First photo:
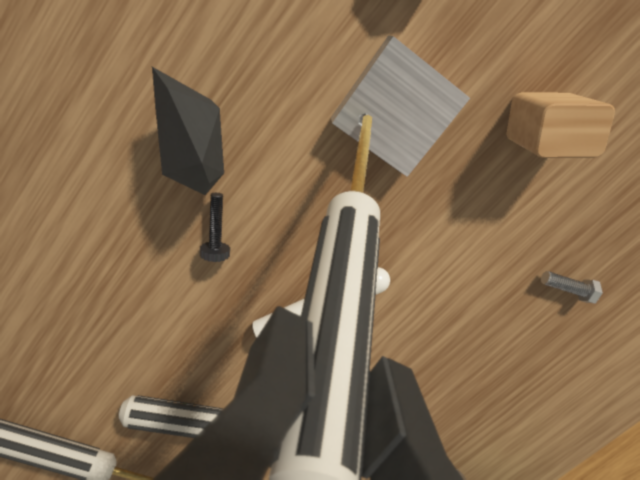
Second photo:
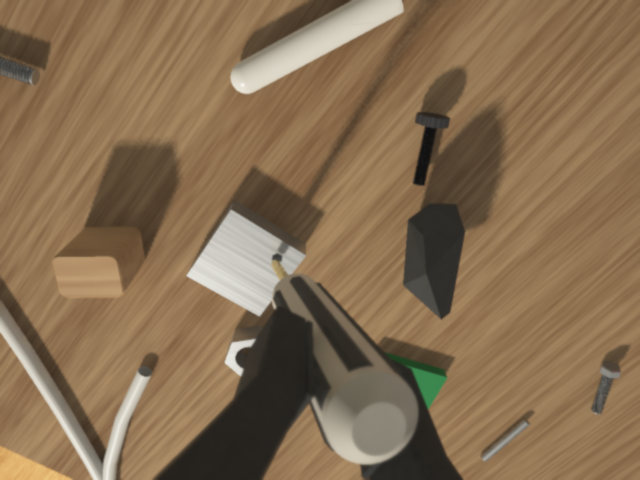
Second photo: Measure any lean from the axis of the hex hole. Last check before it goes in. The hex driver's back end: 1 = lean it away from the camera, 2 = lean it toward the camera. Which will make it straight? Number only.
1
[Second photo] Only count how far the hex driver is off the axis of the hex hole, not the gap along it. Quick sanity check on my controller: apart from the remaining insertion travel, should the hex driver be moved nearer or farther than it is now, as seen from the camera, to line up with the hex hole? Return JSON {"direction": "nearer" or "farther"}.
{"direction": "nearer"}
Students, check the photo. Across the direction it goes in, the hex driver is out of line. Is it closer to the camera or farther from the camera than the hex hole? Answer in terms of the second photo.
Farther
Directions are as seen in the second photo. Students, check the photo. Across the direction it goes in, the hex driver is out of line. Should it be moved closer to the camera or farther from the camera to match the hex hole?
Closer
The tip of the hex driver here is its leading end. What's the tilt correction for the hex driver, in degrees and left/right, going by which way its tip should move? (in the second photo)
8° right
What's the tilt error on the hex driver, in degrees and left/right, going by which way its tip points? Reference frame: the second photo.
8° left
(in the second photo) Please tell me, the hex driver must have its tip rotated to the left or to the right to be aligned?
To the right.
